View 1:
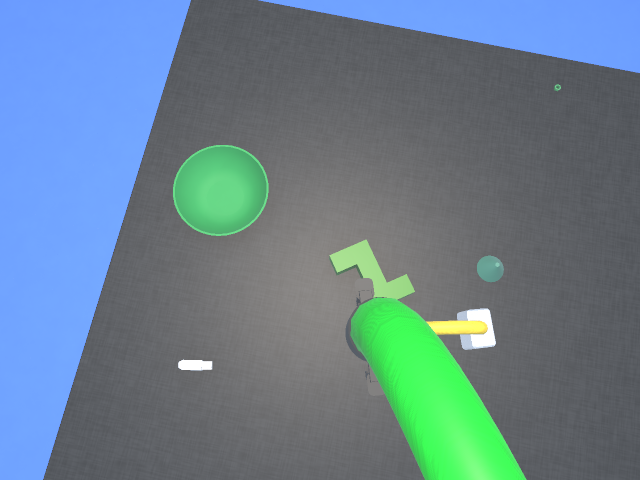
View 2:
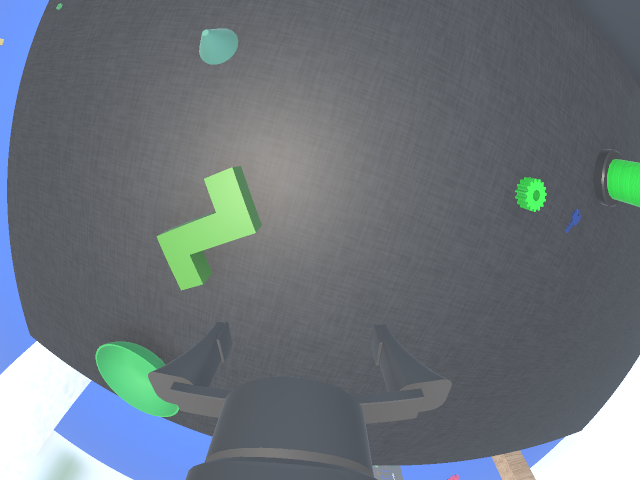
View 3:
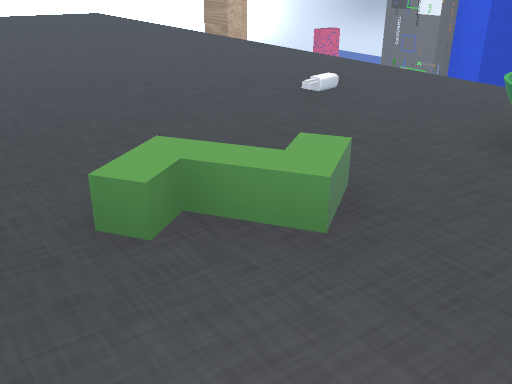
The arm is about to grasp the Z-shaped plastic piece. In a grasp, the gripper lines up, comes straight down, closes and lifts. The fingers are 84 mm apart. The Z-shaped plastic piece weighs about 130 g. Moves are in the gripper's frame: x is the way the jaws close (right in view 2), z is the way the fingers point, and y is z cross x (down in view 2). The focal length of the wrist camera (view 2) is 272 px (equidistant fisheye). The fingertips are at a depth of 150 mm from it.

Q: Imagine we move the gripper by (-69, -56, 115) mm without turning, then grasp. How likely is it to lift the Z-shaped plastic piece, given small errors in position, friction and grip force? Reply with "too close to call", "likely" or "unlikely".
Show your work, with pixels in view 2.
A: Open fingertips: (193, 207) and (276, 205)
Their height above the table: 21 mm
Way in: clear.
The fingers overlap it by 8 mm from their tips.
Width at the pads: 35 mm
Once gripped, the pads press on it about 15° from head-on.
Weight: about 130 g
Center of mass: (207, 230), 39 mm horizontally from the middle of where it's gripped
The pads can hold that.
Answer: likely

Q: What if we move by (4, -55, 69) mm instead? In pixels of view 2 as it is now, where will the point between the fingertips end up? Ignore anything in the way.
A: (309, 216)

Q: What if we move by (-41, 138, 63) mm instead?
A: (269, 398)

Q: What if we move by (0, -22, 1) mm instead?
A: (299, 303)

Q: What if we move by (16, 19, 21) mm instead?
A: (326, 339)

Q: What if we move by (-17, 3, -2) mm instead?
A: (272, 341)

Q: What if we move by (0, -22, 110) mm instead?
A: (306, 242)

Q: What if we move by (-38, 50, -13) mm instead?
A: (244, 401)

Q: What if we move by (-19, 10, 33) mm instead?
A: (276, 318)
